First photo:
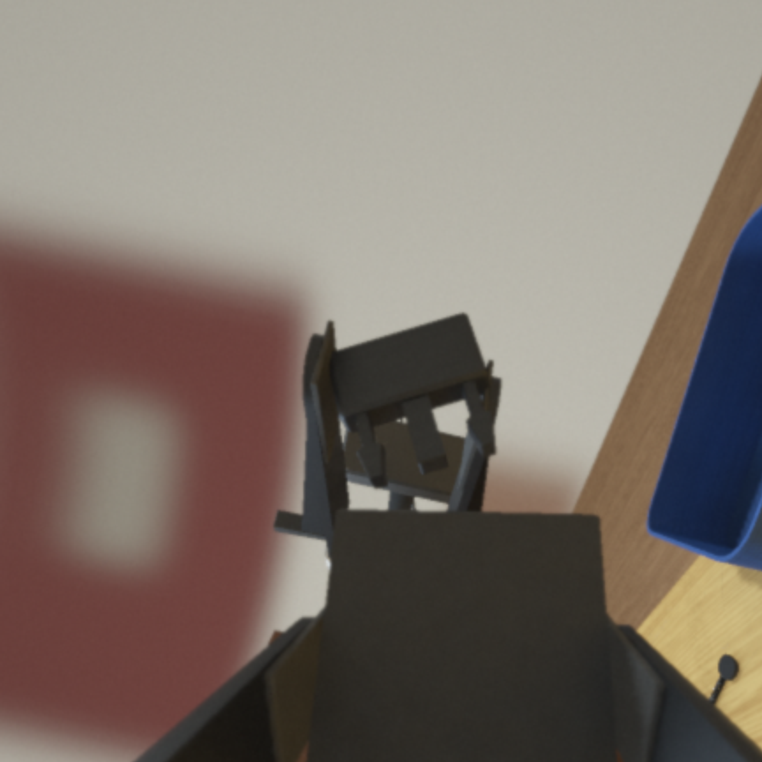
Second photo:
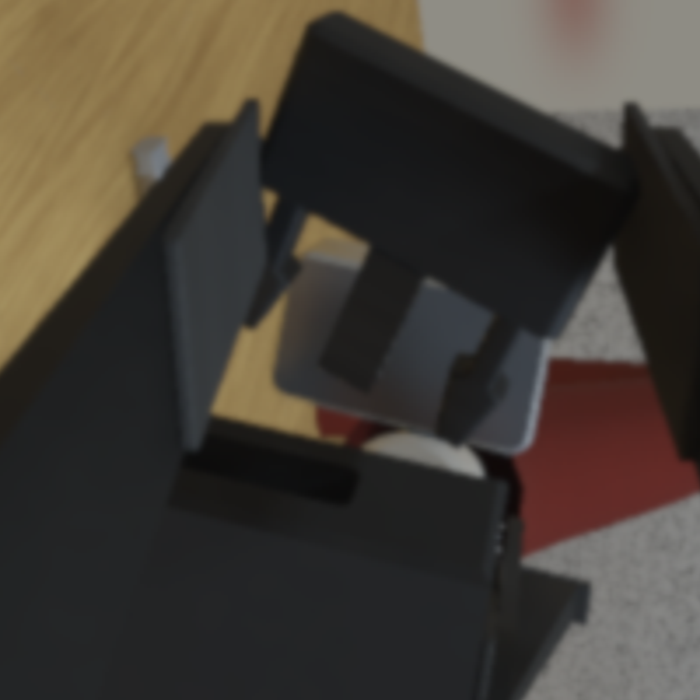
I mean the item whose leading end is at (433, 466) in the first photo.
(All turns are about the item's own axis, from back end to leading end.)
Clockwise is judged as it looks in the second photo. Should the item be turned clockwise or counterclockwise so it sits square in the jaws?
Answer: counterclockwise

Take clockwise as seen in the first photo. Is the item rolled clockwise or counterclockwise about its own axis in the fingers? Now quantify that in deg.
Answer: counterclockwise, 17°
